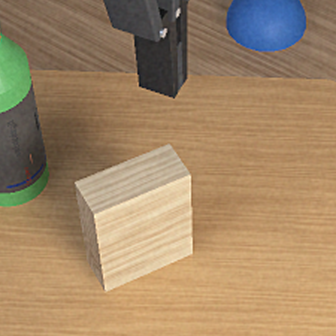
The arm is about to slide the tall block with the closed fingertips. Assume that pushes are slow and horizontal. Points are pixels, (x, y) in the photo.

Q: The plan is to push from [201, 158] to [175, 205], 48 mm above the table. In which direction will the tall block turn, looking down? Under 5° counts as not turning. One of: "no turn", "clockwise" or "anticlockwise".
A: clockwise
